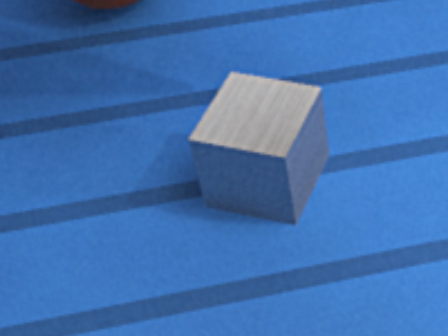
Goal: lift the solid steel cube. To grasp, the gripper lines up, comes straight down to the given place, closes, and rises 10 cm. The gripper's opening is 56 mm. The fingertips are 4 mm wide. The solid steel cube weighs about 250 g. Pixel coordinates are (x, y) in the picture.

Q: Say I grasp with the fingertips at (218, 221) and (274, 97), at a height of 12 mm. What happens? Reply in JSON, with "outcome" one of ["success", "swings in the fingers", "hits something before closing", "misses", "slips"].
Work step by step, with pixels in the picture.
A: Way in: clear.
The fingers overlap it by 20 mm from their tips.
Width at the pads: 31 mm
Once gripped, the pads press on it head-on.
Weight: about 250 g
Center of mass: (263, 147), 6 mm horizontally from the middle of where it's gripped
The pads can hold that.
Answer: {"outcome": "success"}
